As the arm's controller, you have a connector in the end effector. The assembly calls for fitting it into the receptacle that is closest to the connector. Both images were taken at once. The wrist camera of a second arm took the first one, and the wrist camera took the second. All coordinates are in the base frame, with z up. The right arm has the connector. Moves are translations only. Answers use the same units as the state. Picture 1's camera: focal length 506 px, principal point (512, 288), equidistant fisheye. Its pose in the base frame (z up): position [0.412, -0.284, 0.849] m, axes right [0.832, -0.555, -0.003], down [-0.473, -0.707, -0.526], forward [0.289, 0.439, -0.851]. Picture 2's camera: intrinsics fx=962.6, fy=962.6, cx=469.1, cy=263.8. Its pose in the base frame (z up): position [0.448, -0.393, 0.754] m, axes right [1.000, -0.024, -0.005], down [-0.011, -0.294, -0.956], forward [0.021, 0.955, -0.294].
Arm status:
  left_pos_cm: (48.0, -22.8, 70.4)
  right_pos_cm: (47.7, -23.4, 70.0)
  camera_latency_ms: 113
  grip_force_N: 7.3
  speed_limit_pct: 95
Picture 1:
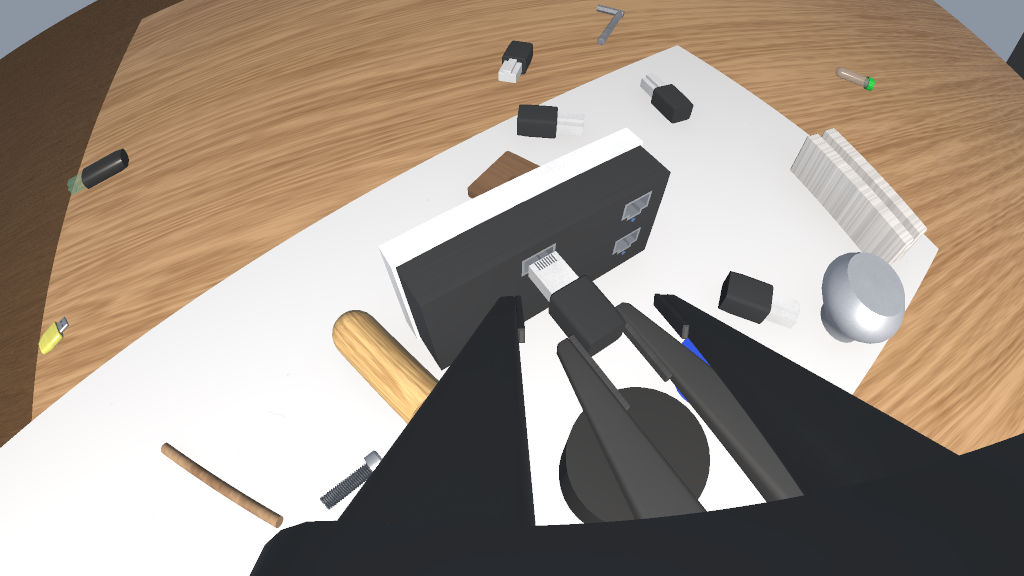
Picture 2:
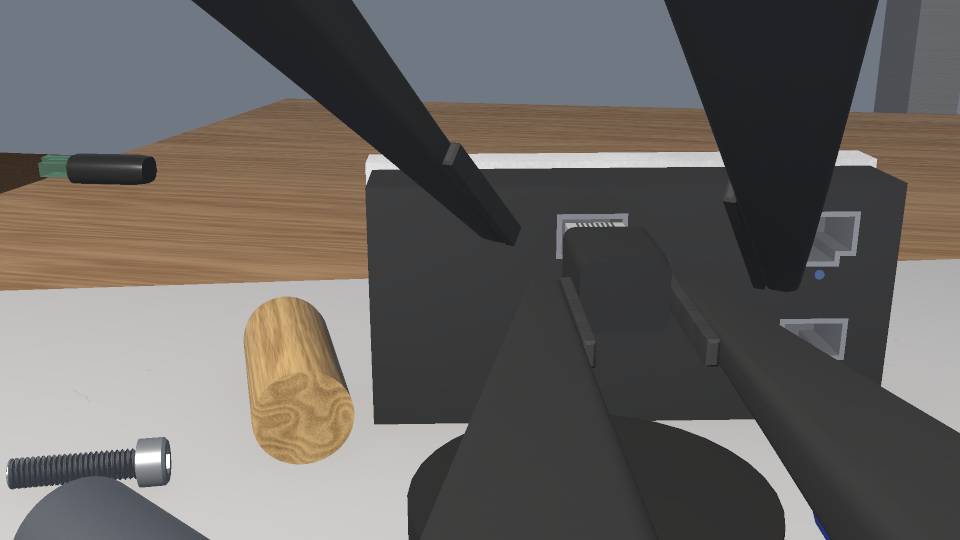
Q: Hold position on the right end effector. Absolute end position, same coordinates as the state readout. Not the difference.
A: (47.7, -23.4, 70.0)
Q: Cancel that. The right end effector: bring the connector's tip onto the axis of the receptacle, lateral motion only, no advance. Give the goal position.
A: (47.7, -23.4, 70.0)
